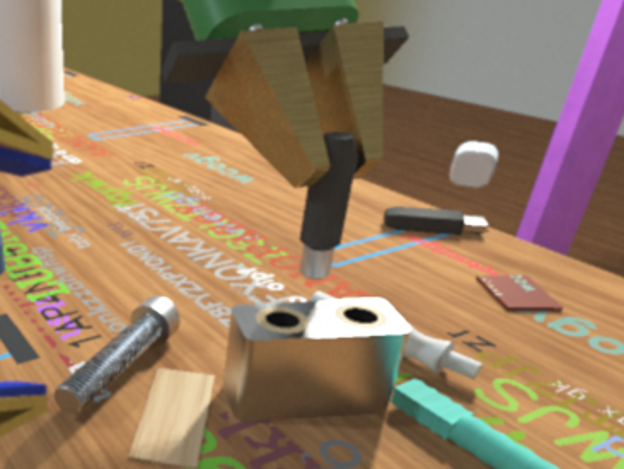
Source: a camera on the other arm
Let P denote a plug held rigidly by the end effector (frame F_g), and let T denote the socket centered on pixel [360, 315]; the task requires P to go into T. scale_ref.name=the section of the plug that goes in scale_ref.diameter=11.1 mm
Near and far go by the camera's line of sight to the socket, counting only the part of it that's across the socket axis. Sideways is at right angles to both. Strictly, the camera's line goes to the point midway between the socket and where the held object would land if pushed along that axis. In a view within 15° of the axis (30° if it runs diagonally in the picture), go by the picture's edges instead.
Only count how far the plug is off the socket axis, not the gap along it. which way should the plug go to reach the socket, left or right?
right
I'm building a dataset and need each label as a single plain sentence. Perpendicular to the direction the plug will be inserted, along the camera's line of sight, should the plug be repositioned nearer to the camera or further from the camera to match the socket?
It should be repositioned nearer to the camera.
